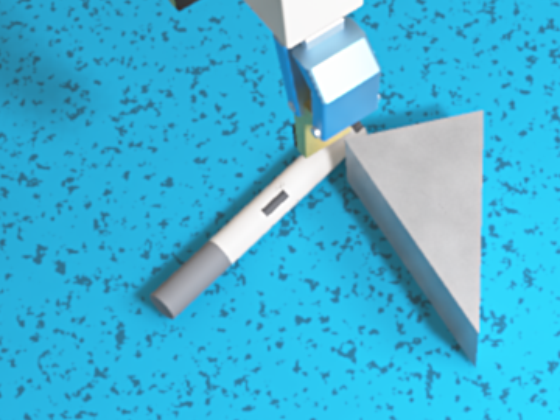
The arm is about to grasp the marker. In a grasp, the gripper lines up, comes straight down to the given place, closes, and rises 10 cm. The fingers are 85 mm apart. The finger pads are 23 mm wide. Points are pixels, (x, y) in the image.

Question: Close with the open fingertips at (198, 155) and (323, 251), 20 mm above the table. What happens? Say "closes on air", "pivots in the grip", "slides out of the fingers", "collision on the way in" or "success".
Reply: closes on air
